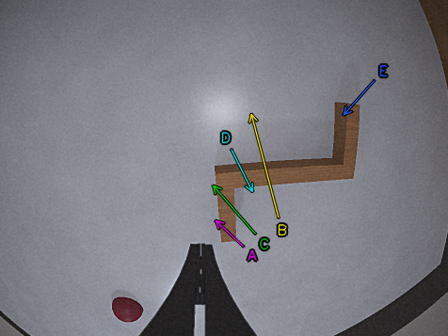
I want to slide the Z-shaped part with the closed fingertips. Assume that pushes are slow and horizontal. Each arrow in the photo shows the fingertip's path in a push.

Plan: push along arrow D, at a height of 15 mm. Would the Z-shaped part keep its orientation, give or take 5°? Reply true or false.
false
